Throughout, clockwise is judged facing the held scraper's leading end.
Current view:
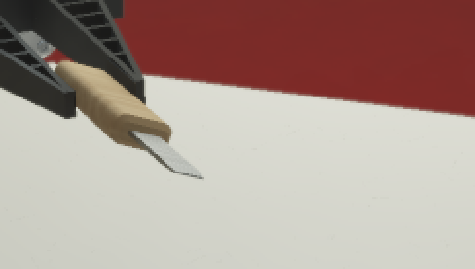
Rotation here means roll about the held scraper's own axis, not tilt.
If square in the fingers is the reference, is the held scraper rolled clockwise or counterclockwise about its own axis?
clockwise
